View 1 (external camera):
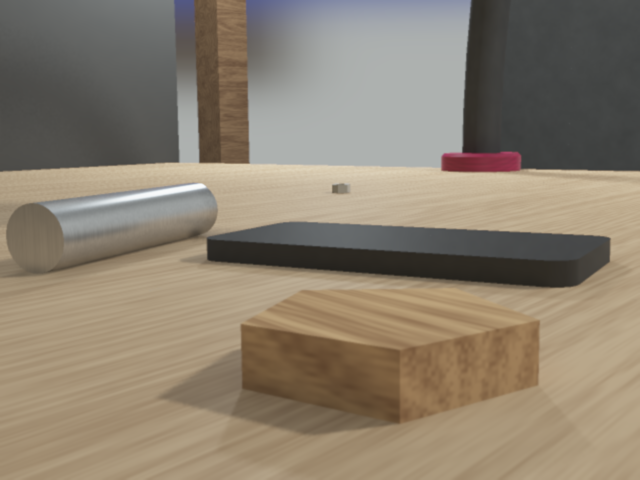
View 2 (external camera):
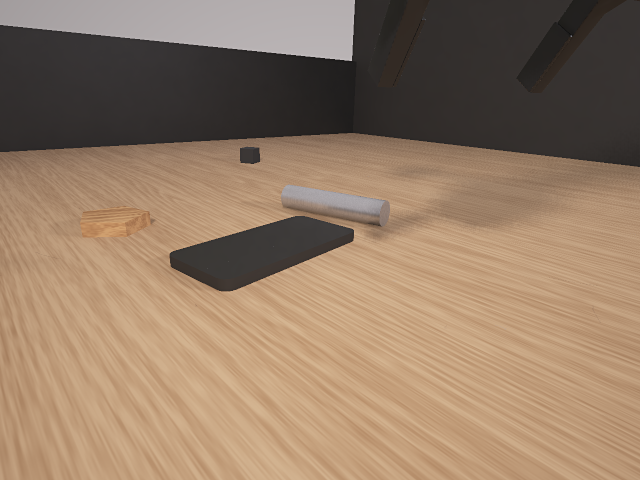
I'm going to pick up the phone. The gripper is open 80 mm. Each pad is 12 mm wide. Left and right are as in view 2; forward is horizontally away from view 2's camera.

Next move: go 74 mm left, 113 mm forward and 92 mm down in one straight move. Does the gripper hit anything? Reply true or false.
false
